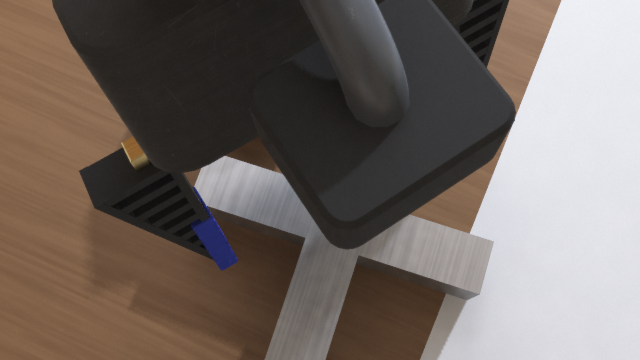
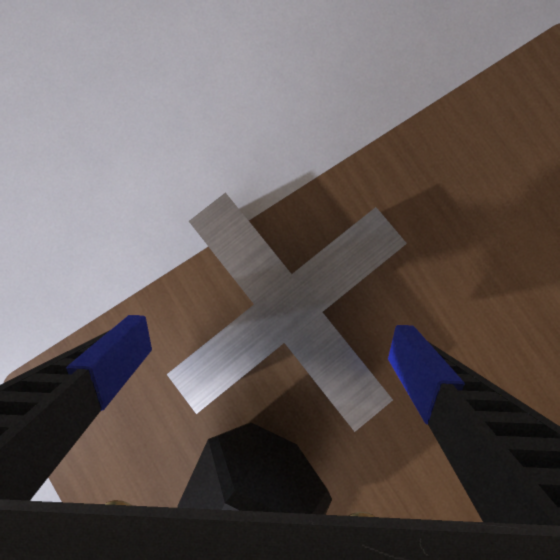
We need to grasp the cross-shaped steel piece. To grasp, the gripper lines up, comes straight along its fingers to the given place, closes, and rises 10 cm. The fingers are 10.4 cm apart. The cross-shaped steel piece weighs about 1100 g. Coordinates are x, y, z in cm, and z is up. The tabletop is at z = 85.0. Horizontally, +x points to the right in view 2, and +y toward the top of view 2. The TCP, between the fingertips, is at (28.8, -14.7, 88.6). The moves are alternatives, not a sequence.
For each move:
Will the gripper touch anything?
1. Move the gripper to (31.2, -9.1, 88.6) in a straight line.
No
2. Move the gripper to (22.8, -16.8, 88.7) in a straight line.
No
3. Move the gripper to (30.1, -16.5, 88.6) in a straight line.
No
